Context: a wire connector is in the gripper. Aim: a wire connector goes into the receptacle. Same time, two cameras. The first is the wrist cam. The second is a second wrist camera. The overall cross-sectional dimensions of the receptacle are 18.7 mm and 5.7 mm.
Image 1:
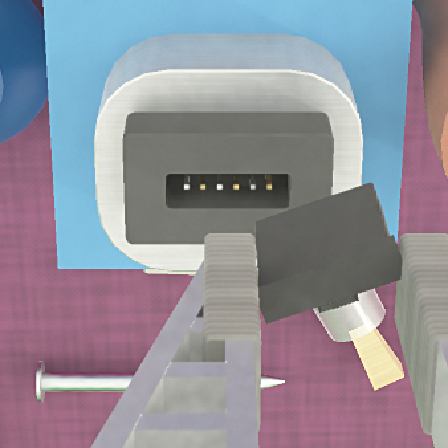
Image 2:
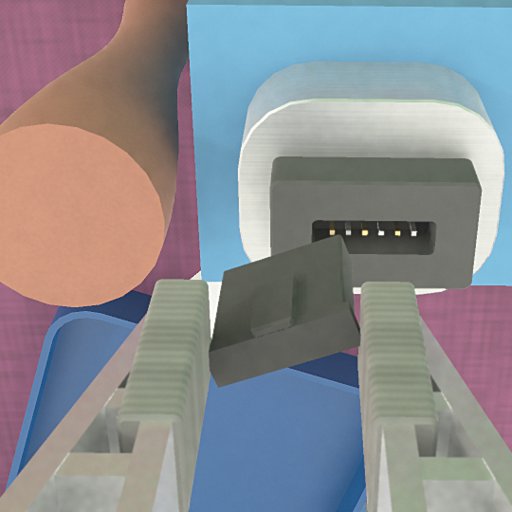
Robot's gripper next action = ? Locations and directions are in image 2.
Turn the wire connector 21° clockwise, as seen from its tail end. Move the wire connector 12.8 mm to the right and 0.6 mm further from the camera. Then push it straight in.

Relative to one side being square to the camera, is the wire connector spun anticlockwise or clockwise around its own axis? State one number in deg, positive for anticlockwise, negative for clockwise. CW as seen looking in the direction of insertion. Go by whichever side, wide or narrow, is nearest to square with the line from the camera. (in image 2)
24

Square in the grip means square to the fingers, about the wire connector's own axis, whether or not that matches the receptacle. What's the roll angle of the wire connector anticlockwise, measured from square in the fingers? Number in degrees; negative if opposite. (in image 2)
21
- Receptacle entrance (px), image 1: (228, 191)
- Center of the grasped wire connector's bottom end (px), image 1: (318, 215)
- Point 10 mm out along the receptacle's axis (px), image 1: (228, 219)
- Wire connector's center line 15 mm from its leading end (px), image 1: (326, 263)
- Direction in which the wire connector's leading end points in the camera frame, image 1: [0.00, -0.41, 0.91]
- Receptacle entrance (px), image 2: (373, 237)
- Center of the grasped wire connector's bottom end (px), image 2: (287, 266)
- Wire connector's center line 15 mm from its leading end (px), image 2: (283, 324)
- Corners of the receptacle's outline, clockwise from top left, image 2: (311, 220), (437, 221), (434, 254), (311, 253)
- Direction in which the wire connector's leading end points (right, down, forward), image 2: [0.01, -0.49, 0.87]
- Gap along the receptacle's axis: 8.9 mm
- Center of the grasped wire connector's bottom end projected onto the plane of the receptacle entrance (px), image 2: (288, 236)
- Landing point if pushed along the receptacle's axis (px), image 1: (313, 190)
